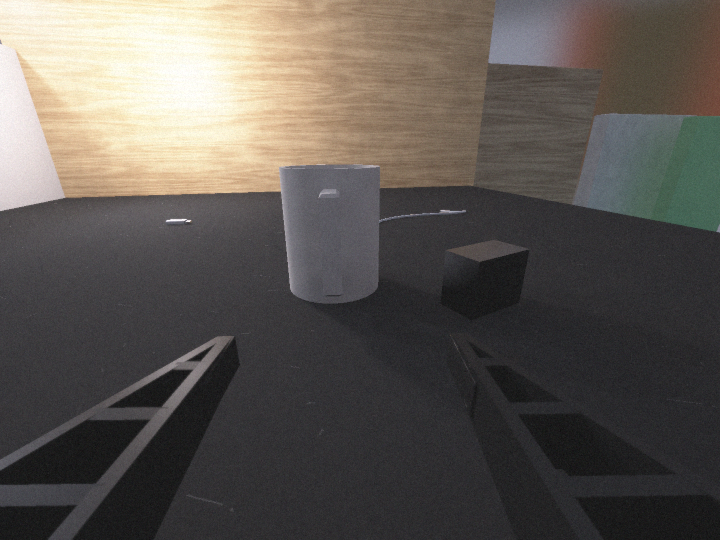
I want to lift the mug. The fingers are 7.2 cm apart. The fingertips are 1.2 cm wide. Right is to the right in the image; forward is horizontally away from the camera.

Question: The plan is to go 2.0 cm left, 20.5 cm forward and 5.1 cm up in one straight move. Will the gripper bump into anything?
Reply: Yes
